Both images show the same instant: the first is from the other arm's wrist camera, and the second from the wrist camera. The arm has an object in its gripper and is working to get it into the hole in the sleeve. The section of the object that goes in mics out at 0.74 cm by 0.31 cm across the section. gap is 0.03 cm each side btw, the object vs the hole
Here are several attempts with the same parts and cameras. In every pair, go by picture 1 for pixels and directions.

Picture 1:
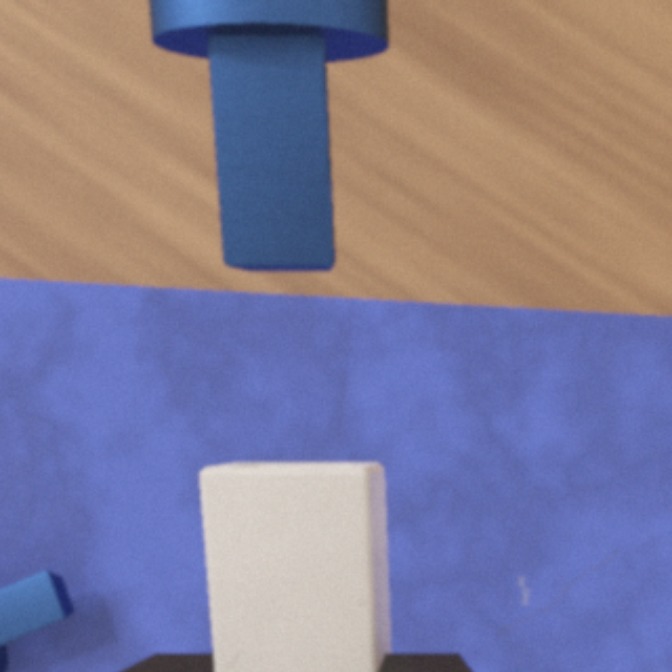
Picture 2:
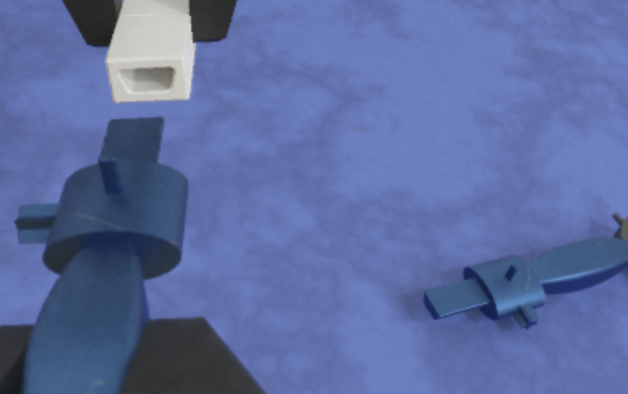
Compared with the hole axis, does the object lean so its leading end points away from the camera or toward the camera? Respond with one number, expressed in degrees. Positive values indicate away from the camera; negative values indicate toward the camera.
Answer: 0.0
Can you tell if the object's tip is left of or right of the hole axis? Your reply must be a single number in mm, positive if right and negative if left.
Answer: 0.0

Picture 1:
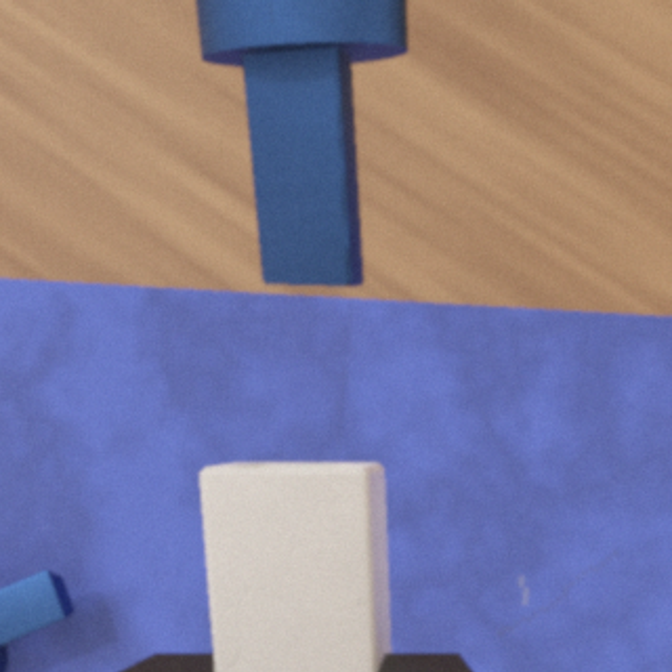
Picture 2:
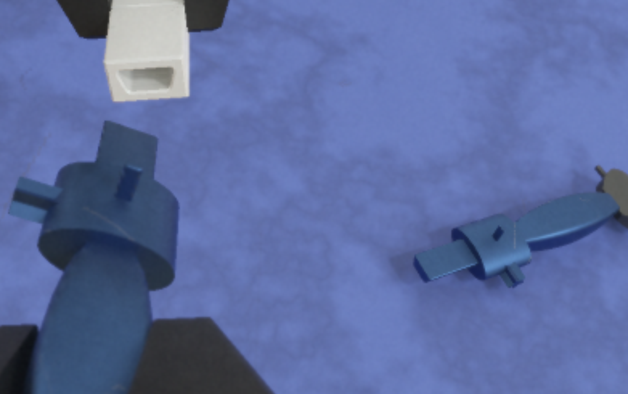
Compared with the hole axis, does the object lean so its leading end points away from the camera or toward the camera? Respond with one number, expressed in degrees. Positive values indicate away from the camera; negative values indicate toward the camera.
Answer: 8.4
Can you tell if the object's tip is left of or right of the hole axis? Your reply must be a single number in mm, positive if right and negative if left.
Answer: 2.2

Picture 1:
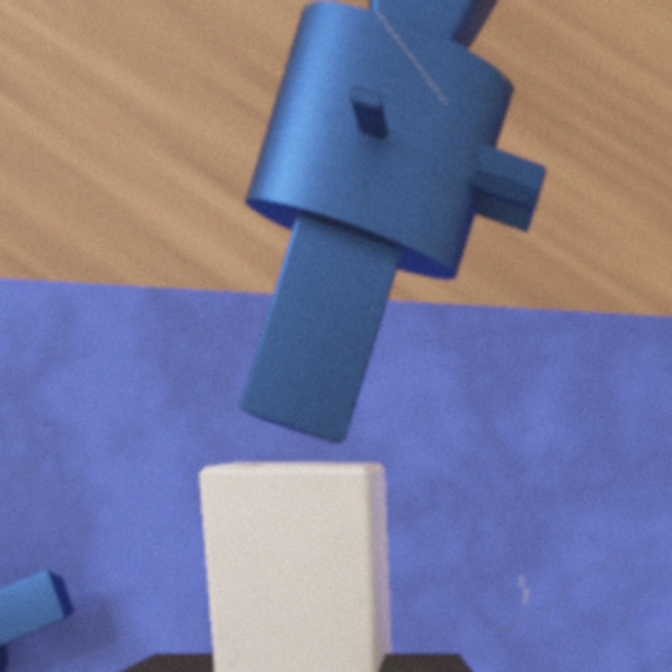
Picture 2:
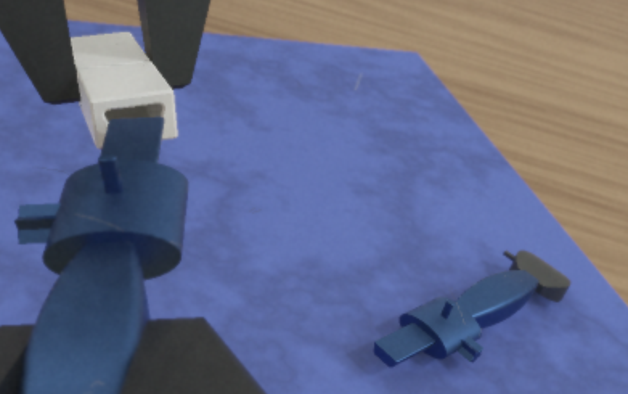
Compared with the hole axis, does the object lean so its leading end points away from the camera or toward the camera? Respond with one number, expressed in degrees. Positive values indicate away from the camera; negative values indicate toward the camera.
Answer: -5.9
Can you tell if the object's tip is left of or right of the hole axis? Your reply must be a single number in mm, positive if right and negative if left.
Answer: 0.1
